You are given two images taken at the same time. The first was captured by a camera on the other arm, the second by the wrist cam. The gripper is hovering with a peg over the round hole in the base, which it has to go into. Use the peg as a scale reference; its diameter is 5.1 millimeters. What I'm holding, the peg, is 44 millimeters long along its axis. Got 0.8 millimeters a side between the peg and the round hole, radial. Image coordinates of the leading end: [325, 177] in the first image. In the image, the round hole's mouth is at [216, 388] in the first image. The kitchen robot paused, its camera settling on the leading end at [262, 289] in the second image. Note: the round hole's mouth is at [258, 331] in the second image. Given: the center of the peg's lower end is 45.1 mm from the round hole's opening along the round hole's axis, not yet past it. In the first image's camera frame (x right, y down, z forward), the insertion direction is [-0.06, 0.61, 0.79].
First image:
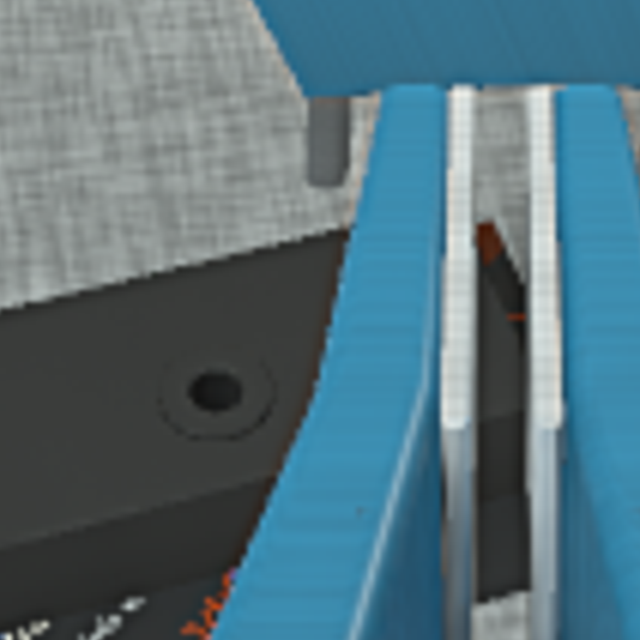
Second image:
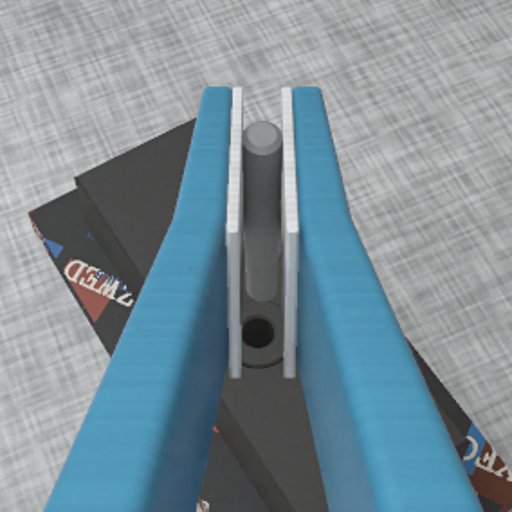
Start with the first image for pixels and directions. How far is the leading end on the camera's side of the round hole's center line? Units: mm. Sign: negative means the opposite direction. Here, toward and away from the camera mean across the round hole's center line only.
3
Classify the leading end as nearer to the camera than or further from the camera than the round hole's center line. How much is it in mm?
3 mm nearer
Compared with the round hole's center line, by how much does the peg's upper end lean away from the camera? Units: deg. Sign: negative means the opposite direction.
-1
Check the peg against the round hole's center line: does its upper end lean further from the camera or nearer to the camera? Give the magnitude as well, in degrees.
1° nearer
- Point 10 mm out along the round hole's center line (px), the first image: [213, 342]
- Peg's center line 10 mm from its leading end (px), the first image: [329, 119]
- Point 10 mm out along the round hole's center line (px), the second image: [257, 309]
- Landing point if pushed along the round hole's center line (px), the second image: [261, 398]
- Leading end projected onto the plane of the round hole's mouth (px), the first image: [325, 407]
